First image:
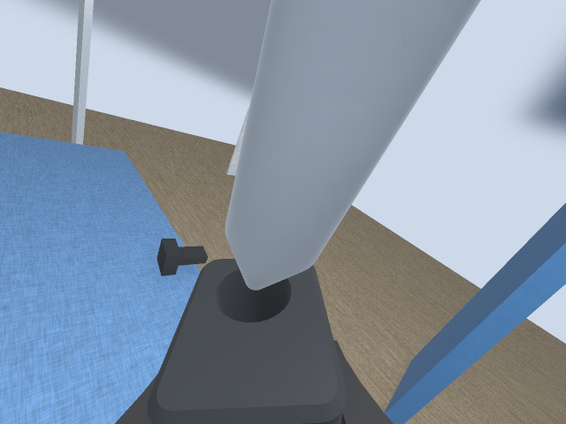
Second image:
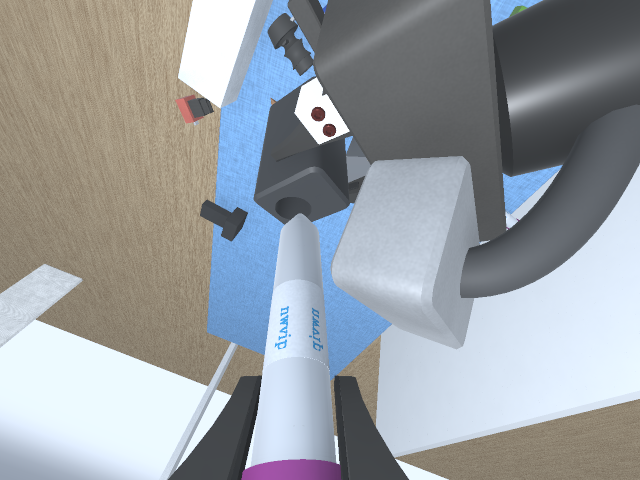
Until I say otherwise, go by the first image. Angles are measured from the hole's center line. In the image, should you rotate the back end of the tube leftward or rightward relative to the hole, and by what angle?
Leftward, 14.2°
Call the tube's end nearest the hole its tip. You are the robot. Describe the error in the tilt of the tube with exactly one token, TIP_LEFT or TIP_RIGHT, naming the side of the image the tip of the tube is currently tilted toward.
TIP_LEFT
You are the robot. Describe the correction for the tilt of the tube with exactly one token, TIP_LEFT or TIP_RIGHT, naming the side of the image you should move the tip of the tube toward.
TIP_RIGHT
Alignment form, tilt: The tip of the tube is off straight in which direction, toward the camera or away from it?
The tip is off straight by 15.5° away from the camera.
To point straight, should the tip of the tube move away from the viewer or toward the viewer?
toward
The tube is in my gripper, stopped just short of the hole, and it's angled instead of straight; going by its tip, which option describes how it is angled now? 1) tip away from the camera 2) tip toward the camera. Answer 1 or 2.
1
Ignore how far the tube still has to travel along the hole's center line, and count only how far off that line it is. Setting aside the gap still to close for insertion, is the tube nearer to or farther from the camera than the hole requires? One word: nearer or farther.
nearer
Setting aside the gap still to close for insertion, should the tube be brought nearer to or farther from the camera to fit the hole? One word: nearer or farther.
farther
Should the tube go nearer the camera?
No
